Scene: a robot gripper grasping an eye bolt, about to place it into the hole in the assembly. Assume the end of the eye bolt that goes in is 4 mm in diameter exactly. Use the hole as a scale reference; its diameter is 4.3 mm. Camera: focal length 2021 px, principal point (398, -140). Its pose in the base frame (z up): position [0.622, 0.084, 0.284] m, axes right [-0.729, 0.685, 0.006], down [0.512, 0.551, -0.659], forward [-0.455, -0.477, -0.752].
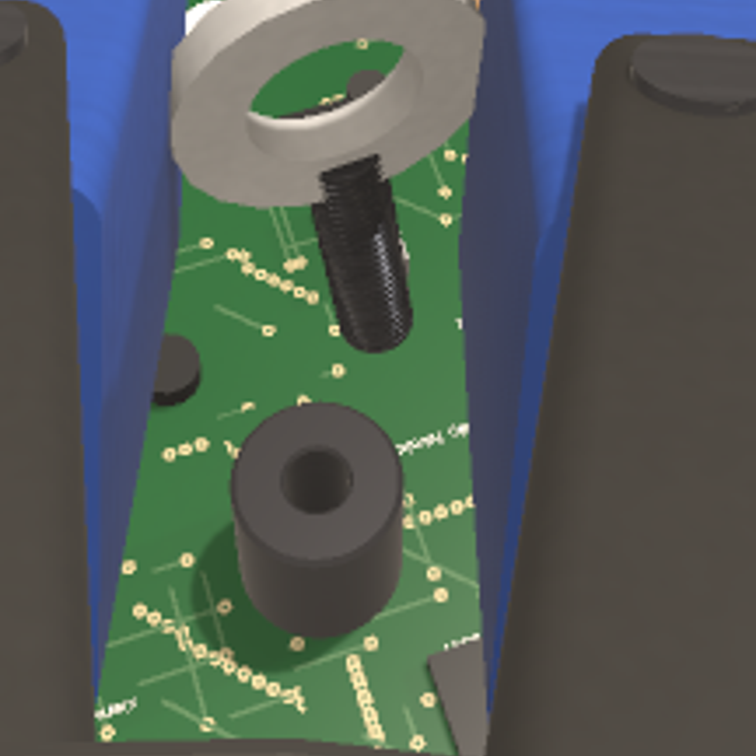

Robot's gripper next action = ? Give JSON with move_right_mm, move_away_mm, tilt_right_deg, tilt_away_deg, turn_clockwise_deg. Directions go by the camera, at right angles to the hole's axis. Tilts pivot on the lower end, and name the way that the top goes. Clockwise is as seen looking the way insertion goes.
{"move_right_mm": -3.7, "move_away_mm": 6.4, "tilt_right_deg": 6, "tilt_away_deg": 0, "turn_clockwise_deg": 0}
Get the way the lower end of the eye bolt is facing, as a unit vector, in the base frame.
[-0.07, 0.07, -1.00]
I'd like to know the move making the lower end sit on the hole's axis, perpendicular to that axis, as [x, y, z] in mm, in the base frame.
[-1.3, -7.3, 0.0]
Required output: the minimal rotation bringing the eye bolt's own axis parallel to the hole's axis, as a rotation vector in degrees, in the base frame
[-4, -4, 0]
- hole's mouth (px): (316, 479)
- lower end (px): (376, 320)
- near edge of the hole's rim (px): (317, 511)
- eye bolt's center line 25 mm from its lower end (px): (317, 32)
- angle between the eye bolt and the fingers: 64°
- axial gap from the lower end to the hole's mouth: 33.2 mm
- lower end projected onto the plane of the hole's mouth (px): (377, 573)
